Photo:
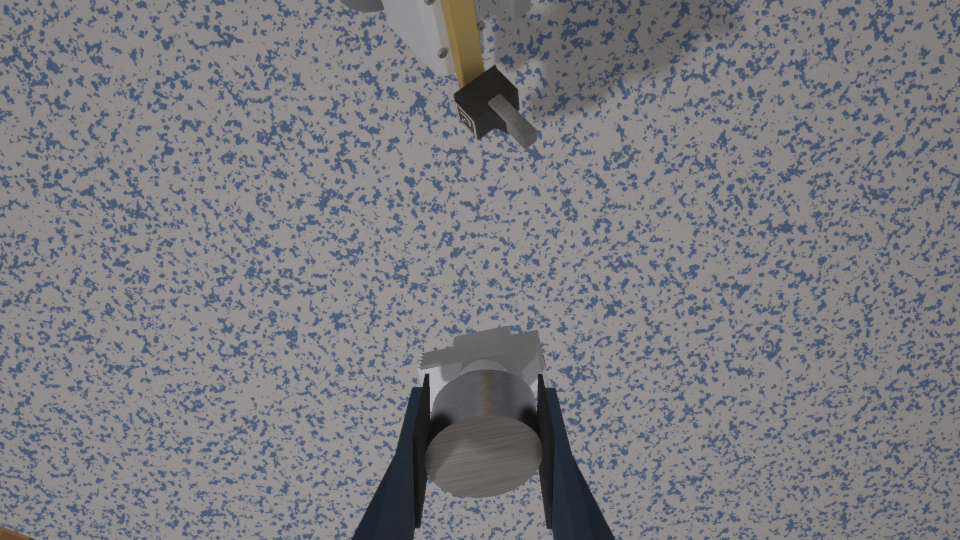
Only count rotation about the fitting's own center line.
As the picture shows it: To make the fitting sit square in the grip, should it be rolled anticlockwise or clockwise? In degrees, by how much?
Clockwise, 12°
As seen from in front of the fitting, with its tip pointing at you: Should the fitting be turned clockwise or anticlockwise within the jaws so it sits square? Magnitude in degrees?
Anticlockwise, 12°
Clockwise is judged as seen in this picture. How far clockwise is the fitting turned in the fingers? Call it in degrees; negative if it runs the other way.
-12
